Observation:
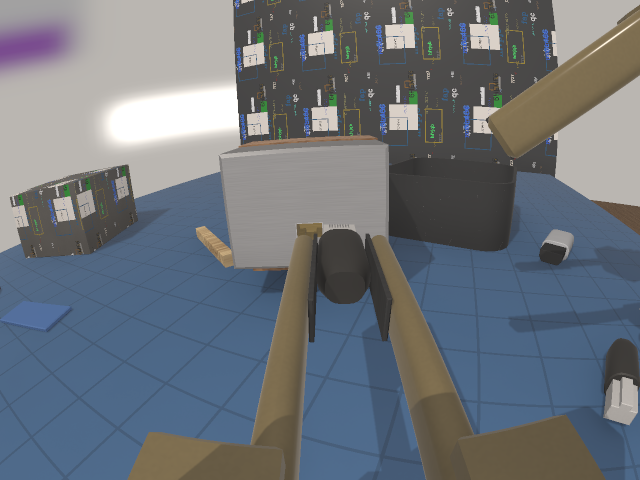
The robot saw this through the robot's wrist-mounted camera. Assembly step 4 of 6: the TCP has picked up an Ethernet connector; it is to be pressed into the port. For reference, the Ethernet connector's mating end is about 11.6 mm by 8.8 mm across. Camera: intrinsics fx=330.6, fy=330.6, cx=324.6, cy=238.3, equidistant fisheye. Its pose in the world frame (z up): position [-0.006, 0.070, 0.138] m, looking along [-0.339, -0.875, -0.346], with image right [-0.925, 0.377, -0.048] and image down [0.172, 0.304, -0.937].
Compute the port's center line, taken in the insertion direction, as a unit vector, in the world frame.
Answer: [-0.38, -0.92, 0.00]
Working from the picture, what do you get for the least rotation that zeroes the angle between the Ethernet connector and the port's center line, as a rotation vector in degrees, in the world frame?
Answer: [0, 0, 0]
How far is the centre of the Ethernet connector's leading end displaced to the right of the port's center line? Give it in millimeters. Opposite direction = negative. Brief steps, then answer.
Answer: Tip at [338, 232], port at [309, 230]
Gap along the axis ≈ 31.2 mm
Pushed straight in, it lands at [336, 210]
Its miss has a component of 26.0 px to the right
Scale that way ≈ 2.11 px/mm
Offset = 26.0 / 2.11 = 12.3 mm
Answer: +12.3
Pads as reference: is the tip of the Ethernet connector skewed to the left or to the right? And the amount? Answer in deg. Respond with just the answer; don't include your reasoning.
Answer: 0 deg
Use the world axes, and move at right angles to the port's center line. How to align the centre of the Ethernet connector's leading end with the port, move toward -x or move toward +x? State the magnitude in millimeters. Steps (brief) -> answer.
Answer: Move to the right ≈ -12.3 mm, along [-0.92, 0.38, -0.09]
Move away from the viewer ≈ 10.4 mm, along [0.08, -0.03, -1.00]
x: -12.3 × -0.92 + 10.4 × 0.08 = 12.1 mm
Answer: 12.1 mm +x
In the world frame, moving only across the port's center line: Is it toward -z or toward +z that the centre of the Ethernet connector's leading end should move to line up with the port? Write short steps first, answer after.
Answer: Move to the right ≈ -12.3 mm, along [-0.92, 0.38, -0.09]
Move away from the viewer ≈ 10.4 mm, along [0.08, -0.03, -1.00]
z: -12.3 × -0.09 + 10.4 × -1.0 = -9.3 mm
Answer: -z
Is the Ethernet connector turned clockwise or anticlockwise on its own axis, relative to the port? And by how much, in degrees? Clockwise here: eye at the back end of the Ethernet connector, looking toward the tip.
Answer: 3 deg clockwise
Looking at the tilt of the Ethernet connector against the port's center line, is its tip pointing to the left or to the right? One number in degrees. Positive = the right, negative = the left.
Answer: 0
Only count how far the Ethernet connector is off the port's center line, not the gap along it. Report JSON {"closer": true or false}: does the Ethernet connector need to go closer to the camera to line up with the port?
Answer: {"closer": false}
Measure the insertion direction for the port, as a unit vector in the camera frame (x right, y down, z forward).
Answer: [0.01, -0.35, 0.94]
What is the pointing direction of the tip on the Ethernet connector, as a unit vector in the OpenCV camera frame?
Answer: [0.00, -0.35, 0.94]
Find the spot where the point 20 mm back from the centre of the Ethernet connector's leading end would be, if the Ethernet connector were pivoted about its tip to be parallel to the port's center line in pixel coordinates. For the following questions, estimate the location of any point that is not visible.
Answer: [340, 252]
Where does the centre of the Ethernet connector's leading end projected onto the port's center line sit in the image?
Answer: [305, 256]
